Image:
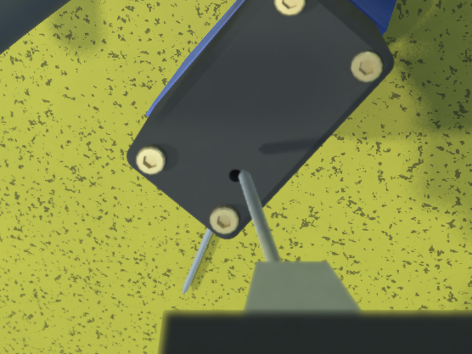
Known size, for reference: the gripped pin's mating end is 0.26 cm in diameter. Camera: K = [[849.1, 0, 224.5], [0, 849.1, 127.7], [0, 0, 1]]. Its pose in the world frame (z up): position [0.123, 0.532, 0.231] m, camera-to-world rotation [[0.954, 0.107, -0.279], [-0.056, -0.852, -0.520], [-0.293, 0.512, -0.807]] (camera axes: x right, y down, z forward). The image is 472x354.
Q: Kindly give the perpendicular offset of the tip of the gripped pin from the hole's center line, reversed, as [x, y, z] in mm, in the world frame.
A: [-2.2, -5.3, 1.9]

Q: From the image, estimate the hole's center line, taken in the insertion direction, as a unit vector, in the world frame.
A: [-0.22, -0.26, -0.94]

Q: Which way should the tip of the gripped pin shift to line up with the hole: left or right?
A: Left

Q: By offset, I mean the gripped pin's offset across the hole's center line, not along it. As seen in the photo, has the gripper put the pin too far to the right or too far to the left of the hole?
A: It has put it too far to the right.

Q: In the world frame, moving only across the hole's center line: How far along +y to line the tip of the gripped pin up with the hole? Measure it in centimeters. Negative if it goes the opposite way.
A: -0.53

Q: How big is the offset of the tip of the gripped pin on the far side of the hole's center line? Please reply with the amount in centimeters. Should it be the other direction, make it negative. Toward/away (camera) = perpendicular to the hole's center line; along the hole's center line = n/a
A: -0.59

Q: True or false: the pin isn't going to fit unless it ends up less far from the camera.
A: False

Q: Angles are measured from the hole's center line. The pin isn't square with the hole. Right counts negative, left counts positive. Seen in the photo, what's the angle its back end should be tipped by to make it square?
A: 11°

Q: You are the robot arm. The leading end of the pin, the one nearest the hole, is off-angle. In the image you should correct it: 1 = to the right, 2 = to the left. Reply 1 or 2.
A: 1
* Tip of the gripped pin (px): (242, 170)
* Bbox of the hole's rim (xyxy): [228, 169, 242, 182]
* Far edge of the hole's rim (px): (234, 182)
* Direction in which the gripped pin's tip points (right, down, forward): [-0.10, -0.31, 0.95]
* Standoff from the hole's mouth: 1.17 cm
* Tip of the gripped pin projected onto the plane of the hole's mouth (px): (245, 153)
